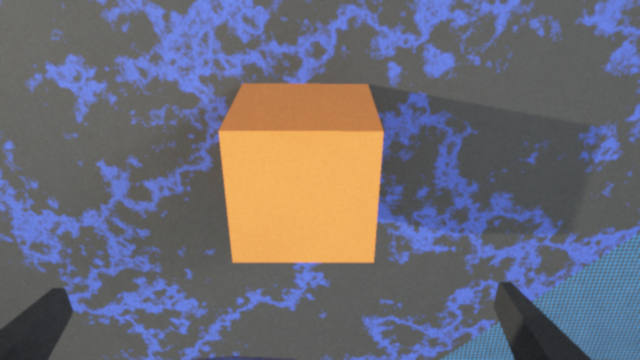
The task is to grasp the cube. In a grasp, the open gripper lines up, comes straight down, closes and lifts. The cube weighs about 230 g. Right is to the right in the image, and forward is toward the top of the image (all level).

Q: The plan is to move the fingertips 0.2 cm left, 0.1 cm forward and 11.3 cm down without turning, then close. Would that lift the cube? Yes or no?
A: Yes

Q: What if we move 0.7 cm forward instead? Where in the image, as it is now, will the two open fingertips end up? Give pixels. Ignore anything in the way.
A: [61, 276] and [501, 270]
